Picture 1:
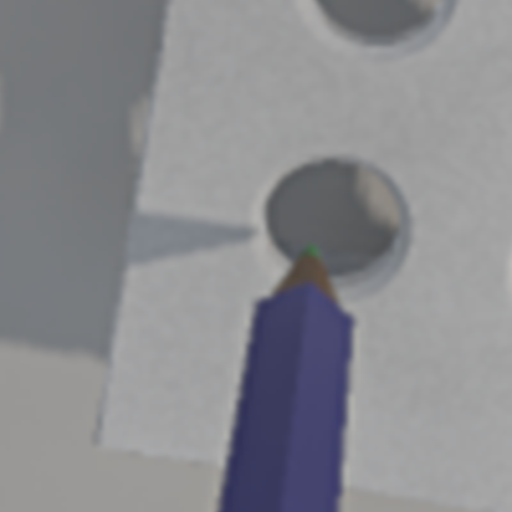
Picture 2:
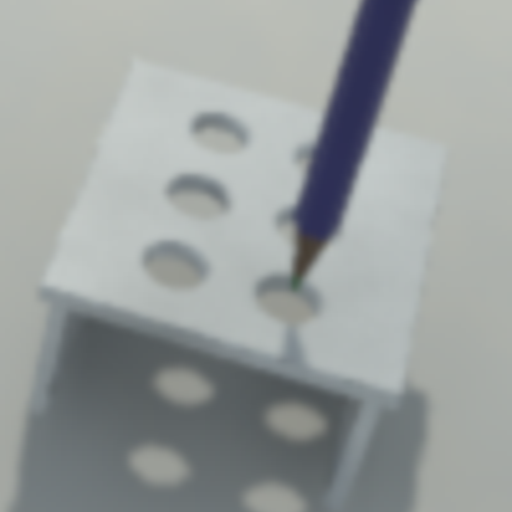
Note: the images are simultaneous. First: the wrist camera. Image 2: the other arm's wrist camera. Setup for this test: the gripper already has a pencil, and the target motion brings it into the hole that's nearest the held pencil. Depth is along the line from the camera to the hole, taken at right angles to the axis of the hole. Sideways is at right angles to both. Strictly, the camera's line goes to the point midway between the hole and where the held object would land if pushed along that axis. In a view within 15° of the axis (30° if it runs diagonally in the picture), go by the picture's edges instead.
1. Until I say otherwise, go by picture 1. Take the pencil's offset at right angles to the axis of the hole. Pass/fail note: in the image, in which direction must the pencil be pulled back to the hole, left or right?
Right
